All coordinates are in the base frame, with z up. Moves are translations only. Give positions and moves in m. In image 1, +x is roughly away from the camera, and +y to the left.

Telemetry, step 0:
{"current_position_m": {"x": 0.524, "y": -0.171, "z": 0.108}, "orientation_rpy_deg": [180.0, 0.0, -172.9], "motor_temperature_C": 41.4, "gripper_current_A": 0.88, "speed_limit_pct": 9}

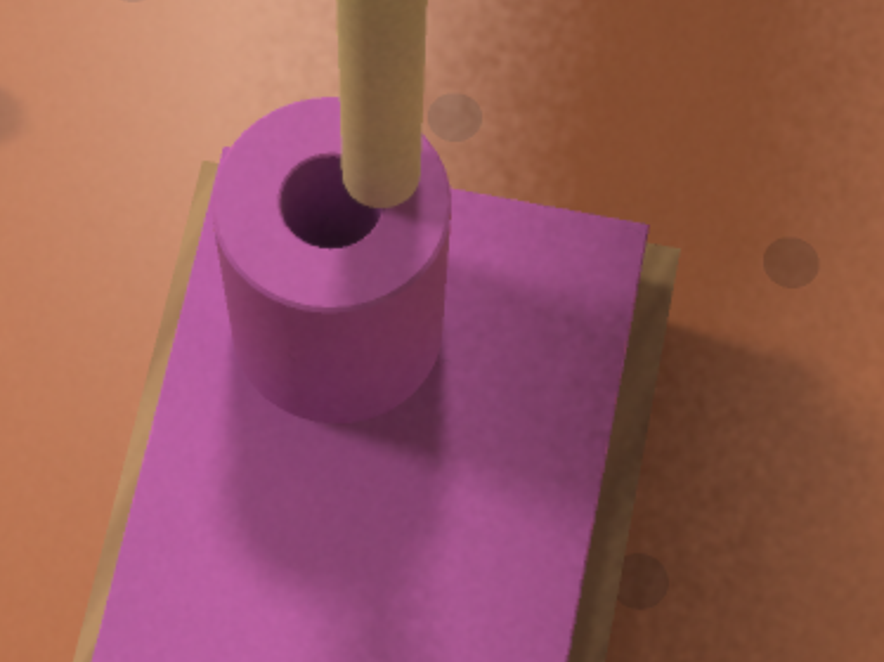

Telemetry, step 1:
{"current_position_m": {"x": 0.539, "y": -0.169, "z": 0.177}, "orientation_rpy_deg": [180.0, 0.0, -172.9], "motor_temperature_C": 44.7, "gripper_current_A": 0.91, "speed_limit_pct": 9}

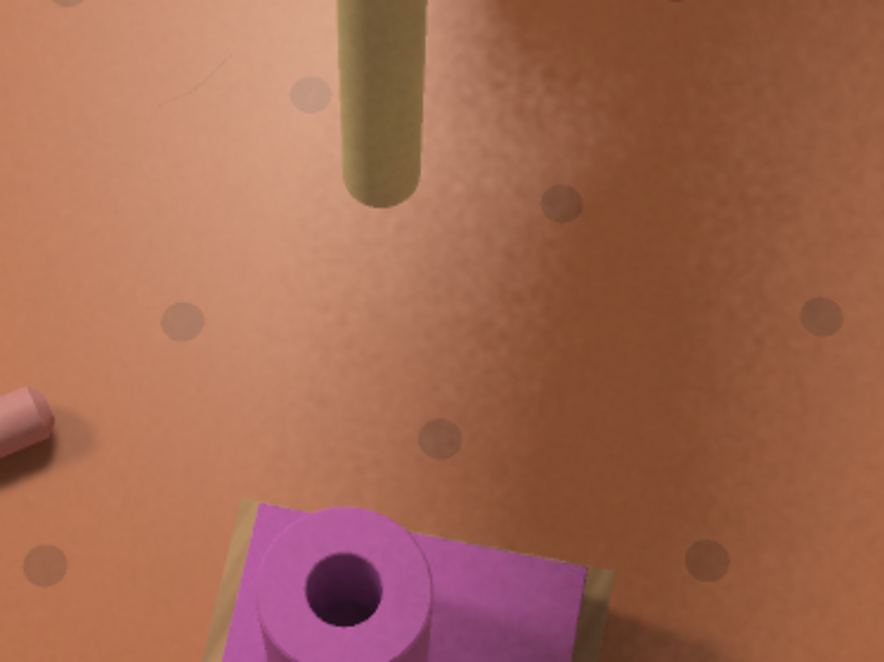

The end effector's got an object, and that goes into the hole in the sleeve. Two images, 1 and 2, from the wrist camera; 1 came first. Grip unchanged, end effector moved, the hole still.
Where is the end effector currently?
{"x": 0.539, "y": -0.169, "z": 0.177}

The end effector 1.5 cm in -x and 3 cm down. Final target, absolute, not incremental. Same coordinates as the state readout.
{"x": 0.524, "y": -0.169, "z": 0.147}

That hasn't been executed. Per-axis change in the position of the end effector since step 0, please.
{"x": 0.015, "y": 0.002, "z": 0.069}
